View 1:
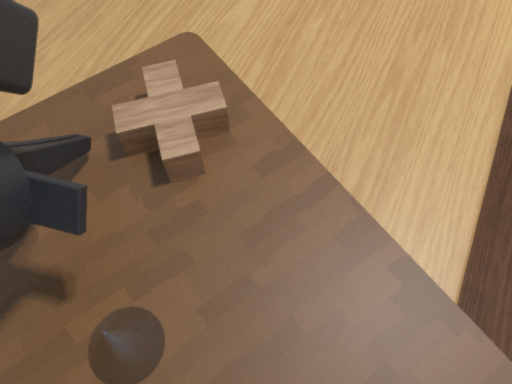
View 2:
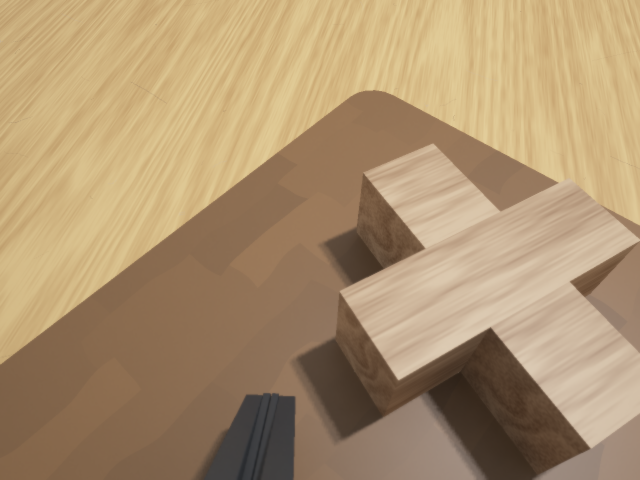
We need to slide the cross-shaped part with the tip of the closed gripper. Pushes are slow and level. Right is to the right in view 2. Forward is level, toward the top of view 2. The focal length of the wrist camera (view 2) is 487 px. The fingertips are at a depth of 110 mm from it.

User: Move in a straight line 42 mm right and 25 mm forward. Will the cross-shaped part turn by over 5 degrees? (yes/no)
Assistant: no

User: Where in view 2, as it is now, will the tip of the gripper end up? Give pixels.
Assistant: (439, 313)

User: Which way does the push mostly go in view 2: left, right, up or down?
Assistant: right

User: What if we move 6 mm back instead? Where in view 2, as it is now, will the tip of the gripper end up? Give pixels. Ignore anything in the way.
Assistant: (269, 439)

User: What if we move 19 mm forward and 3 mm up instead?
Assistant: (274, 329)

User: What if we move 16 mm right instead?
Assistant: (341, 411)
